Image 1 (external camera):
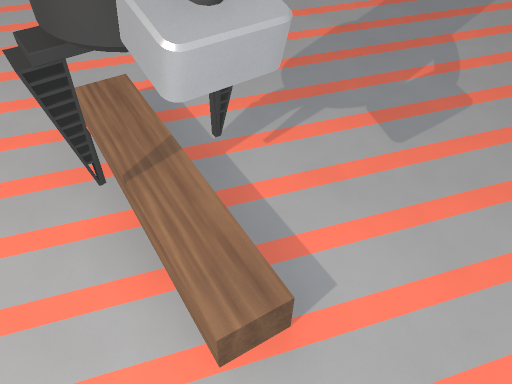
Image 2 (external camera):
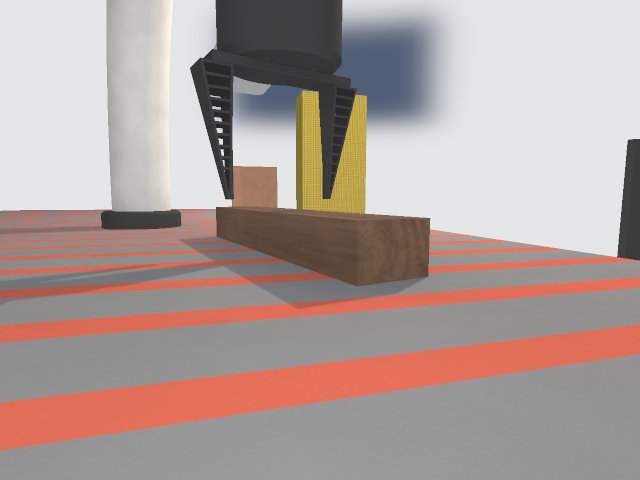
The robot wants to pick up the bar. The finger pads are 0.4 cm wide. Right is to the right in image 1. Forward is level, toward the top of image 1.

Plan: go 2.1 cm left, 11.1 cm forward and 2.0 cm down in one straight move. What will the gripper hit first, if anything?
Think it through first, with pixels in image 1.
Path of the gripper's tip: (162, 157) to (161, 85)
Height above the table: 3.6 cm to 1.6 cm
After 4.6 cm, a finger hits the bar at (111, 143).
Answer: The bar
